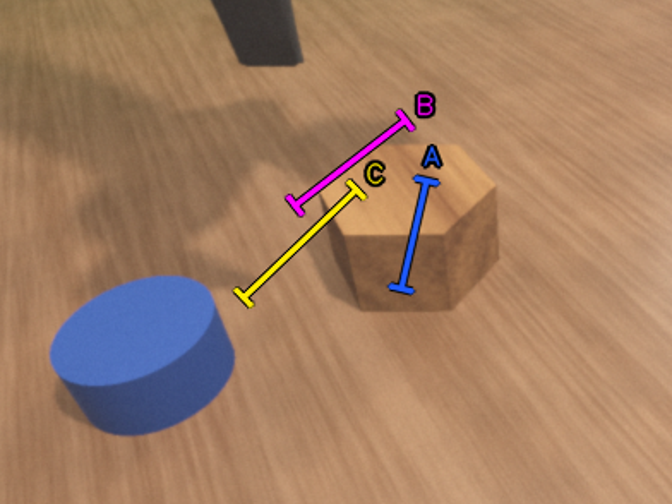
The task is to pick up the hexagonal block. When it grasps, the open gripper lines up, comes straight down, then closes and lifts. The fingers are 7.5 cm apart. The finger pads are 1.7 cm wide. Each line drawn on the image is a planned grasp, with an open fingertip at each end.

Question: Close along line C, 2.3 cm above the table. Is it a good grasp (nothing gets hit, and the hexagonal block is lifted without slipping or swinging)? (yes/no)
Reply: no
